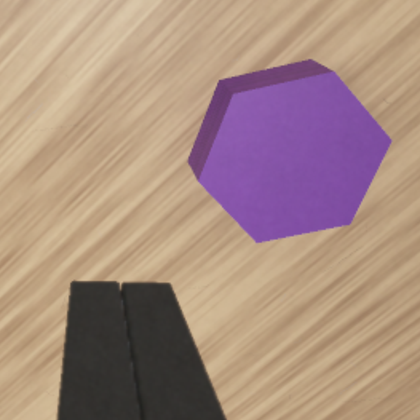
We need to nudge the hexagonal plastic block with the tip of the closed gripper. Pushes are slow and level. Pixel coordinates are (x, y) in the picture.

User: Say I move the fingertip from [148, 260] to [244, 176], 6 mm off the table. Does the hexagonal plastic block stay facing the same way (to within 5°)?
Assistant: Yes
